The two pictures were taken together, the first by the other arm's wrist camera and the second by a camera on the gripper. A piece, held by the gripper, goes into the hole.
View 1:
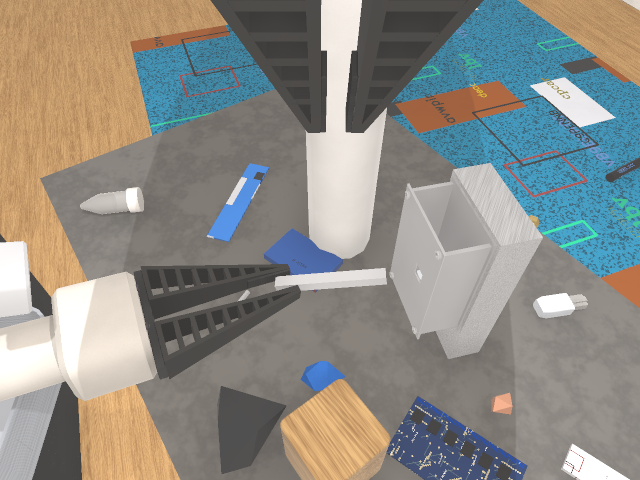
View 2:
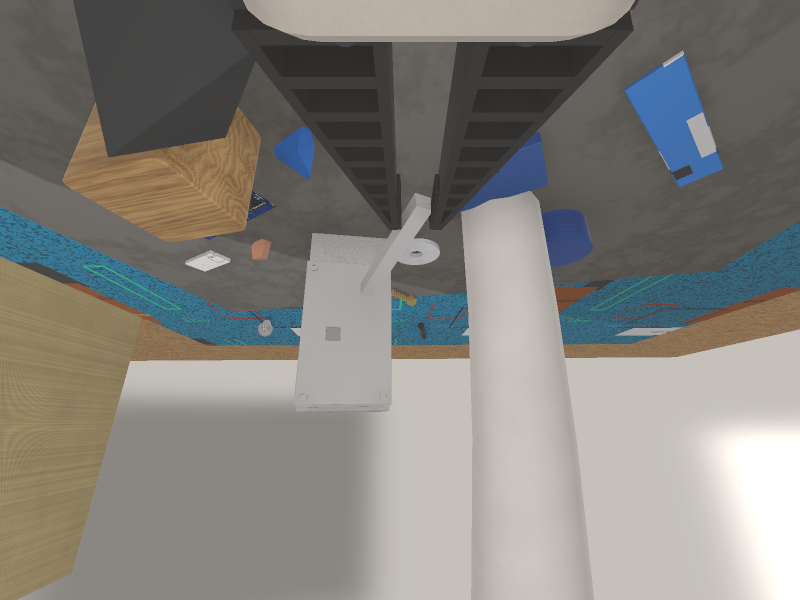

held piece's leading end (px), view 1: [386, 276]
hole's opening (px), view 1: [418, 273]
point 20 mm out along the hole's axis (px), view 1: [391, 279]
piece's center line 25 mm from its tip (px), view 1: [354, 278]
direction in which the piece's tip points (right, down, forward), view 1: [0.98, -0.09, -0.16]
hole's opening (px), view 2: [332, 333]
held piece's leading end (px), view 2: [366, 289]
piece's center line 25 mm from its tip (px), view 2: [379, 270]
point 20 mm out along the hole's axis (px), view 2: [332, 325]
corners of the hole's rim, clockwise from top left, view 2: [326, 326], [340, 327], [339, 340], [325, 339]
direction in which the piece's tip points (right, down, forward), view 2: [-0.42, 0.48, 0.77]
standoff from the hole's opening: 13 mm
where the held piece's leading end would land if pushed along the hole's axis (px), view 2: [365, 296]
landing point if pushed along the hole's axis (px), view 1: [401, 272]
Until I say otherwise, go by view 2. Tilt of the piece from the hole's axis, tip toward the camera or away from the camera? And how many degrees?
11° toward
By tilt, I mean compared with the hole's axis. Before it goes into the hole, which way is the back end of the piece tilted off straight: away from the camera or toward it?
The back end is tilted 11° away from the camera.
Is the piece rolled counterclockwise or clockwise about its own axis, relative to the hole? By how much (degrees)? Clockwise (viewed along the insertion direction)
0°
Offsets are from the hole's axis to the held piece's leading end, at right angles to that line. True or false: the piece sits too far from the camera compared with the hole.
True
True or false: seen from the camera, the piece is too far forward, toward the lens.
False
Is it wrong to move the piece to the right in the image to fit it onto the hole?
Yes
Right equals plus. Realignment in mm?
-22 mm
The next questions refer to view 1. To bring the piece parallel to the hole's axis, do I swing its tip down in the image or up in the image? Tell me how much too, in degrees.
7° up
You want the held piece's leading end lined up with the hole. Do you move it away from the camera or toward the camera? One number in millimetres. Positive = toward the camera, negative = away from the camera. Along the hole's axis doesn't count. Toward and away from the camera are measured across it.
37
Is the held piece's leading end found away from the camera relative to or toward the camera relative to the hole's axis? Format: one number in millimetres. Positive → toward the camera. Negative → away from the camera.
-37
